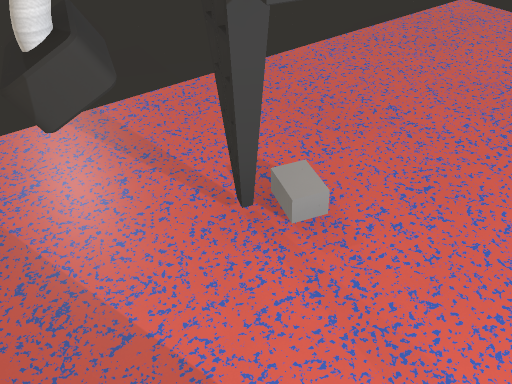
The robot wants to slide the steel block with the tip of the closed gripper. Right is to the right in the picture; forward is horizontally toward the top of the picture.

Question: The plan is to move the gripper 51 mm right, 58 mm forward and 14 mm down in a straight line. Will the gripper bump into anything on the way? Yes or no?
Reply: Yes
